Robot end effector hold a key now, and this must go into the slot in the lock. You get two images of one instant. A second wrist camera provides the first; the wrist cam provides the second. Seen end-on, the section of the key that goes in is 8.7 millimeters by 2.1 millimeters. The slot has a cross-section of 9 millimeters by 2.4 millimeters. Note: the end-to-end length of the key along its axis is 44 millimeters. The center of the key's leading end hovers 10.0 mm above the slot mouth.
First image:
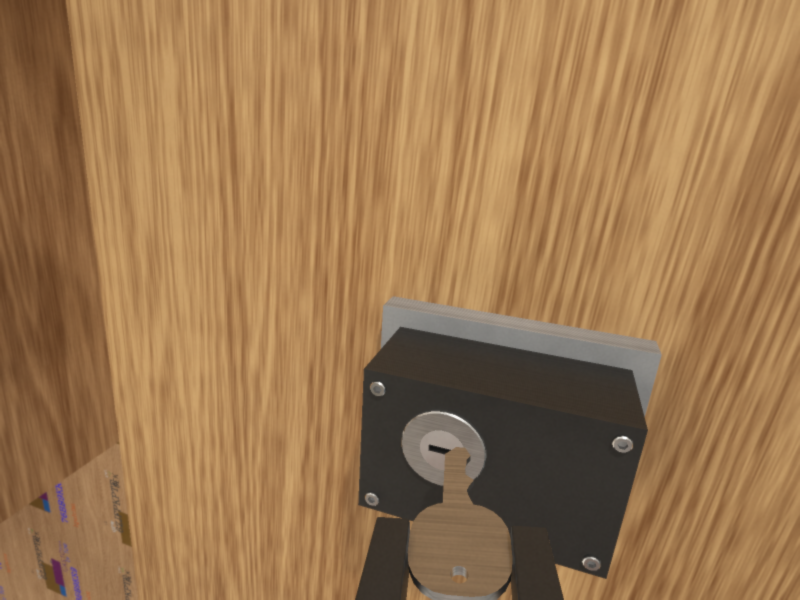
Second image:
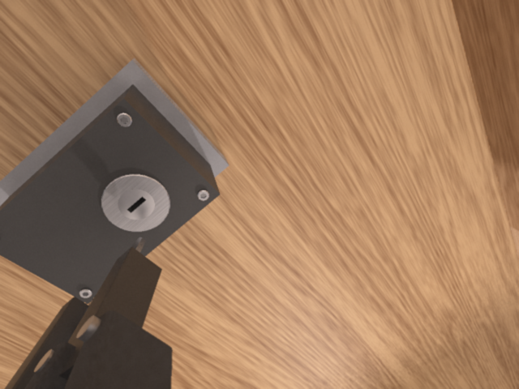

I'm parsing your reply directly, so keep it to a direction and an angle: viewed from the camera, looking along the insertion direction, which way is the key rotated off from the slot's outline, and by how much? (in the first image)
counterclockwise 5°

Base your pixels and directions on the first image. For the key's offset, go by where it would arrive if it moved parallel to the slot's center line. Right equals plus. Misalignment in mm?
5.0 mm

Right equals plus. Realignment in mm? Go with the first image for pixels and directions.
-5.0 mm

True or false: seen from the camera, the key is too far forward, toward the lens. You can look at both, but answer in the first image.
True

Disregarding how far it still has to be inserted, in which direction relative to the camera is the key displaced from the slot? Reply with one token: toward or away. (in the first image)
toward

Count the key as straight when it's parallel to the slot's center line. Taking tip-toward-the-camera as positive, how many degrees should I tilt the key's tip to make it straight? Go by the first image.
-5 degrees

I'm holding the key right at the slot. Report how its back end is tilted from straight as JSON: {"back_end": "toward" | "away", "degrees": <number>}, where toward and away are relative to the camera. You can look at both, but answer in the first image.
{"back_end": "away", "degrees": 5}

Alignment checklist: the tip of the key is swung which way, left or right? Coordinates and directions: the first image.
left

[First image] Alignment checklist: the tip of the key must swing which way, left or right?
right
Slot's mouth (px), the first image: (442, 450)
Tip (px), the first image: (460, 449)
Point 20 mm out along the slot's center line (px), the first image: (425, 492)
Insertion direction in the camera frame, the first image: [0.31, -0.31, 0.90]
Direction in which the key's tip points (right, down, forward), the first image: [0.12, -0.46, 0.88]
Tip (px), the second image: (139, 240)
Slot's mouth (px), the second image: (136, 204)
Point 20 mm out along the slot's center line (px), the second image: (132, 229)
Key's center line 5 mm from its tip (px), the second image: (135, 247)
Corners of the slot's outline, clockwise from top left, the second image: (126, 209), (142, 196), (146, 199), (131, 213)
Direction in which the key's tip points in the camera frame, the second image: [0.00, -0.47, 0.88]
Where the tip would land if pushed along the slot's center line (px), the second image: (141, 227)
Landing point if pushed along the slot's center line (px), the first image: (466, 431)
